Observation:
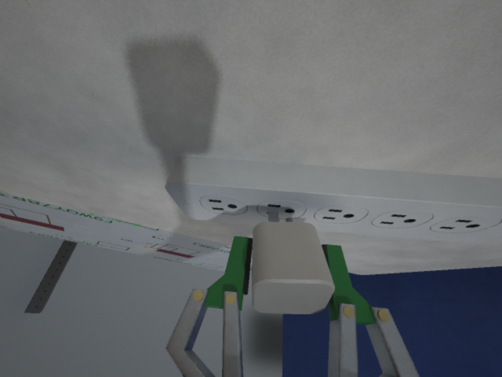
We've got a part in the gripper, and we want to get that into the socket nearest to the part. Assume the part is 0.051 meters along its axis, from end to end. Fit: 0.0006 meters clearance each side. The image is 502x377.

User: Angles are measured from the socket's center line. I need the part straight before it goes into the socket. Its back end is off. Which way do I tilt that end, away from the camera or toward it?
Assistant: Away from the camera.
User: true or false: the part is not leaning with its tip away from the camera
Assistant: false
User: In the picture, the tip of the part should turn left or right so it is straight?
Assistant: right
